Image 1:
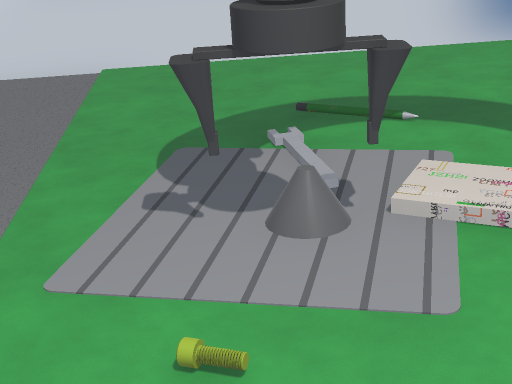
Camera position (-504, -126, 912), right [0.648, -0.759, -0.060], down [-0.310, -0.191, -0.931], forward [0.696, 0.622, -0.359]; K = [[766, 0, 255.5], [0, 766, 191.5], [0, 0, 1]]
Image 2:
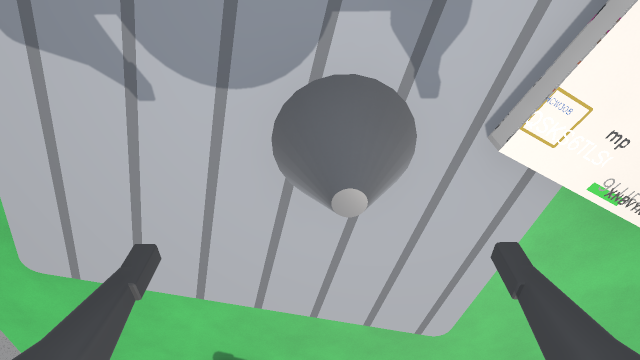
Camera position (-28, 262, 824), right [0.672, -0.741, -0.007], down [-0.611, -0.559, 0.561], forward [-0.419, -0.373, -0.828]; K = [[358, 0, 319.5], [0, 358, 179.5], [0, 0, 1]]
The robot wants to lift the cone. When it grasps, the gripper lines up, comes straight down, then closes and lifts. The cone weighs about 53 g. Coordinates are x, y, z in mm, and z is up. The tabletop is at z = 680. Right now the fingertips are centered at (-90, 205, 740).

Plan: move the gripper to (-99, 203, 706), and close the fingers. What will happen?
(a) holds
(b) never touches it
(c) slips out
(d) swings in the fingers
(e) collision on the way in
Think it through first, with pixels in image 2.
Open fingertips: (184, 205) and (443, 204)
Their height above the table: 26 mm
Way in: clear.
The fingers overlap it by 8 mm from their tips.
They meet a corner or a slope.
That's too steep for friction to hold.
Answer: c

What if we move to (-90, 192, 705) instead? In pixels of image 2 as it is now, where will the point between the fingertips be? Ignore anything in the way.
(346, 203)

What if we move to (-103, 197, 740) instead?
(315, 281)
